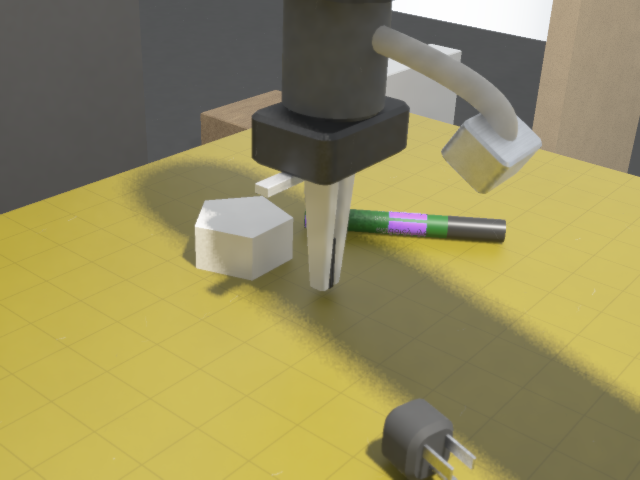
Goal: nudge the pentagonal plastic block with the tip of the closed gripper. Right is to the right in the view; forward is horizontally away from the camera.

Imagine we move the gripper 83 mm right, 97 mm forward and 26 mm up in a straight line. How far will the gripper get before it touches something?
All the way
